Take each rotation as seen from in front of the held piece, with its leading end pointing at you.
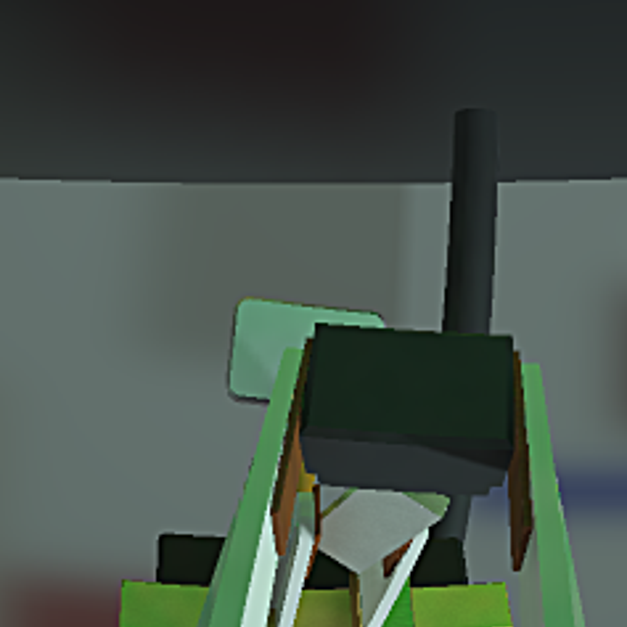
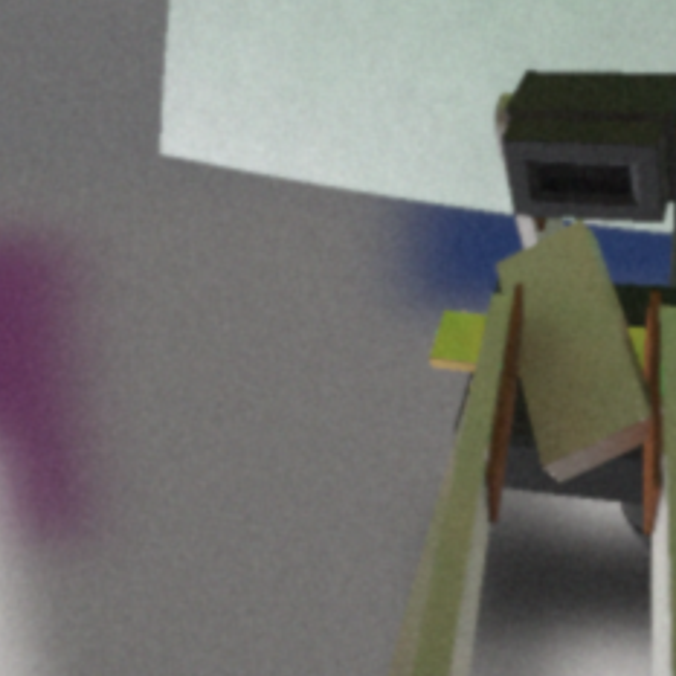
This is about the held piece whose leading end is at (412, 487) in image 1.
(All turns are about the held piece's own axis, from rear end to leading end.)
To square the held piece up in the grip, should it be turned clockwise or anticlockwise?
Anticlockwise
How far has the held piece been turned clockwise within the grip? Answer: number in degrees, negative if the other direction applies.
31
